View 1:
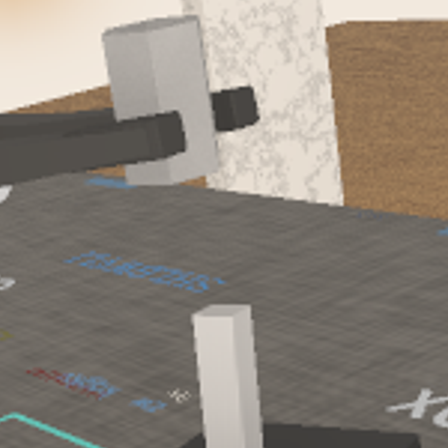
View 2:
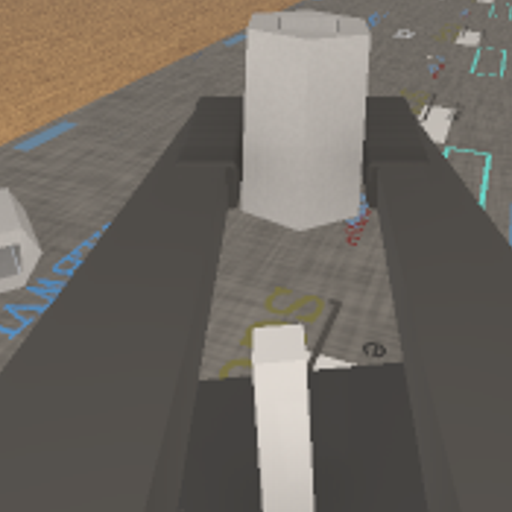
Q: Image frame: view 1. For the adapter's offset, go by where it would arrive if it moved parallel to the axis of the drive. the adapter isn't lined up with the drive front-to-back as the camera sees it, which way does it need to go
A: back, away from the camera
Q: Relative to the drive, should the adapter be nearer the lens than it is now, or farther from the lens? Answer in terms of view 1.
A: Farther
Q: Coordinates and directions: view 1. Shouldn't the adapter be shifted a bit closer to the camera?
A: No
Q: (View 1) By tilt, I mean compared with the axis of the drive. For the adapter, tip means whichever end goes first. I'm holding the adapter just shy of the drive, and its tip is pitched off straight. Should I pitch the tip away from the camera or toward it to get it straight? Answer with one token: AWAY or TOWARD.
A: TOWARD
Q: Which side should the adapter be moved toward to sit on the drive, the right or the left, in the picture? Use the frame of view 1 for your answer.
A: right
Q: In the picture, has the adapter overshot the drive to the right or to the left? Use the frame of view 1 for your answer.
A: It has overshot to the left.
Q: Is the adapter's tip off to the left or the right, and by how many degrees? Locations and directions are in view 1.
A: The right, 3°
